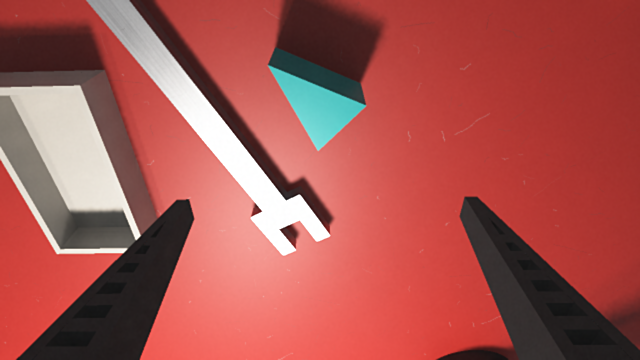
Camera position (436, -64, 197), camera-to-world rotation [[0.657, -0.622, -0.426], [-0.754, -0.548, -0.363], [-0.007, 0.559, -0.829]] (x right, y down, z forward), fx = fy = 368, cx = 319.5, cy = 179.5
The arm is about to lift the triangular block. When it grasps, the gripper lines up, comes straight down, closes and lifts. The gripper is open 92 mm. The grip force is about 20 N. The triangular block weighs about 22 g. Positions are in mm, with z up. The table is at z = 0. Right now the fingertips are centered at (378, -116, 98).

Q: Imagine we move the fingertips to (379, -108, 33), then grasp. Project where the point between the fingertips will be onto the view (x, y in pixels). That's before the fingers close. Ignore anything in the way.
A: (314, 113)

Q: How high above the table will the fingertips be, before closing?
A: 33 mm

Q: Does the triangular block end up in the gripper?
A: No
